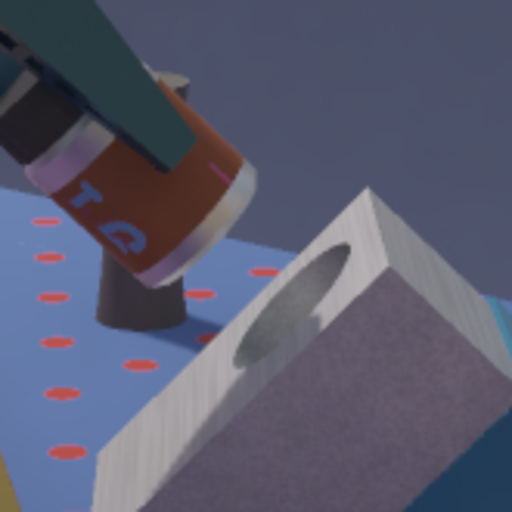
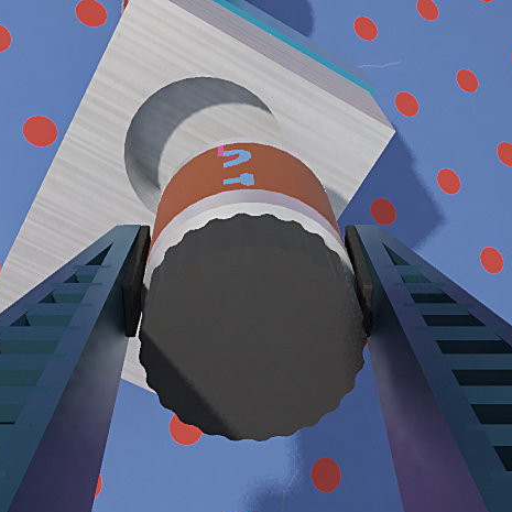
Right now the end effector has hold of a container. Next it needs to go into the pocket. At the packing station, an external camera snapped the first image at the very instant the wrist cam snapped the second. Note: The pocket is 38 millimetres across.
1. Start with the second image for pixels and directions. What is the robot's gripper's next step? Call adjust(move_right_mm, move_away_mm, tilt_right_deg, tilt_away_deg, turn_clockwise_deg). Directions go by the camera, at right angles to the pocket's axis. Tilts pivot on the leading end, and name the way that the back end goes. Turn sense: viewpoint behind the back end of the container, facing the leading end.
adjust(-9.2, -3.5, -1, 0, 0)
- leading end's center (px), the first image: (206, 233)
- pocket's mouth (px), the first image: (291, 305)
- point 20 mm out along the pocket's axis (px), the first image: (227, 245)
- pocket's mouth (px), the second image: (205, 158)
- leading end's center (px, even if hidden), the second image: (243, 217)
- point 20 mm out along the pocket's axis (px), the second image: (201, 186)
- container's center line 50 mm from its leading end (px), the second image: (252, 343)
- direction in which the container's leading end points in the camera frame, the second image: [-0.03, -0.43, 0.90]
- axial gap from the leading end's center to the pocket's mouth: 27.3 mm
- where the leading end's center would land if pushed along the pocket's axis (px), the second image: (243, 174)
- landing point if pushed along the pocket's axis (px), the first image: (295, 315)

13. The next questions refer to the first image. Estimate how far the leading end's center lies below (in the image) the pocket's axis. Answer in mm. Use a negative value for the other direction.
+1.1
